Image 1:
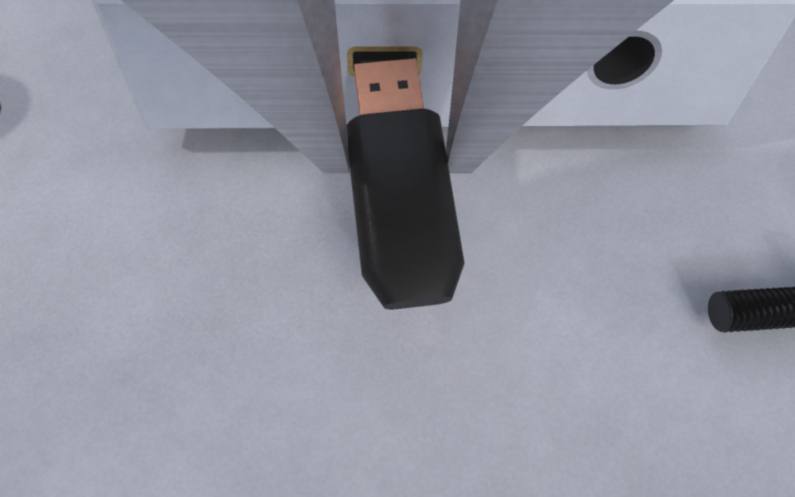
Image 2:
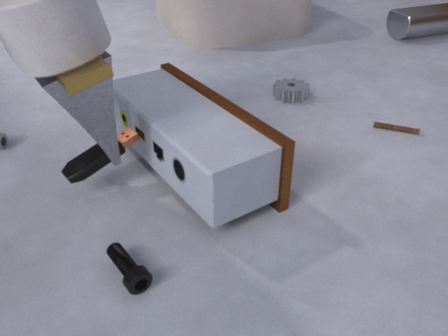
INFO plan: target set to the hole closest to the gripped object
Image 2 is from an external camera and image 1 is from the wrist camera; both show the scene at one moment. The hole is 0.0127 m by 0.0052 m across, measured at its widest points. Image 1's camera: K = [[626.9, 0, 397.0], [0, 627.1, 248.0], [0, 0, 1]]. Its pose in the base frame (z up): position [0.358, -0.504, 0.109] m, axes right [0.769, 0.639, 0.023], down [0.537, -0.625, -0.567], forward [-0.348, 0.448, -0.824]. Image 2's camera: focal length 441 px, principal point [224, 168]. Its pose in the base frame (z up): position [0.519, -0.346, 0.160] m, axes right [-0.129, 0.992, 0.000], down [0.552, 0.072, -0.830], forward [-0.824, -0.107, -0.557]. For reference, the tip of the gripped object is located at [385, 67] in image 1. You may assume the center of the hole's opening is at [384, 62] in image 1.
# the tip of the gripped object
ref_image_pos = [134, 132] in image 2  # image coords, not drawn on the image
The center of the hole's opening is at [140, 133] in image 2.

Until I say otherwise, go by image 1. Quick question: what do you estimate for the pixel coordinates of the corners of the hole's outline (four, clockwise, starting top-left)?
[352, 51], [417, 51], [416, 72], [353, 72]
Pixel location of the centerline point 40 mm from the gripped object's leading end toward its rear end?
[412, 262]
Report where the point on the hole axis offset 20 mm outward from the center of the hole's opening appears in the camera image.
[387, 134]
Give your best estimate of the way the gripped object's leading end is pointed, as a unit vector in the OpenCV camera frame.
[-0.12, -0.94, 0.32]
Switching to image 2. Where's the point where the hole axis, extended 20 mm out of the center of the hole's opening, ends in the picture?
[108, 142]
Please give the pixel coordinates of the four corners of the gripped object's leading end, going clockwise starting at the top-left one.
[128, 126], [138, 133], [140, 139], [130, 132]
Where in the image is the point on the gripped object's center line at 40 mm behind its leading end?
[77, 170]
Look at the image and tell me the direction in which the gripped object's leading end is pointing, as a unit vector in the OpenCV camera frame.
[0.74, -0.56, 0.37]
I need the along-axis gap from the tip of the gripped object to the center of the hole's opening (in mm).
3.6 mm
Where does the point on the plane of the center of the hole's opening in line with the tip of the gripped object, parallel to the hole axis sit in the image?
[139, 131]
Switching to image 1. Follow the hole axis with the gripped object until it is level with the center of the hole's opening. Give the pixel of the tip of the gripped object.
[384, 55]
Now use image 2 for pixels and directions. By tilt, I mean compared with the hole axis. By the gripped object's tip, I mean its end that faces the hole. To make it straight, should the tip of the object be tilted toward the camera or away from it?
The tip should be tilted 3° away from the camera.
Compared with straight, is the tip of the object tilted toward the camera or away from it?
The tip is tilted 3° toward the camera.
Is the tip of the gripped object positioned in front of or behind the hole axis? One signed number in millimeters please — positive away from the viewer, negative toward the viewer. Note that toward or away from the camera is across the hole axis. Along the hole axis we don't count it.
-0.8
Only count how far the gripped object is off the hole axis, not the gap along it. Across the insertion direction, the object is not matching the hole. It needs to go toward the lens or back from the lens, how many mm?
Back from the lens, 0.8 mm.
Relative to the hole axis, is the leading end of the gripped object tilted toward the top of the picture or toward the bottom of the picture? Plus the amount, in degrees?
Up, 16°
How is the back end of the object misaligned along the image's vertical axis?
Tilted down
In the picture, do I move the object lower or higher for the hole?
Move it lower in the picture.
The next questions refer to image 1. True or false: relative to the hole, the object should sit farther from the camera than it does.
True
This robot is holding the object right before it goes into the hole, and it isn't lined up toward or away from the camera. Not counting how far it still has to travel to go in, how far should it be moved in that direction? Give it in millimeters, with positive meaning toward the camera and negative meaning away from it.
-1.6 mm
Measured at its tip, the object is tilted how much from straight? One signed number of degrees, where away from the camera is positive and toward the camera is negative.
-15°
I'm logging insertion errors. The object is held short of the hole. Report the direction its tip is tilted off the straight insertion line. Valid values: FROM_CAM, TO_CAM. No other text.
TO_CAM
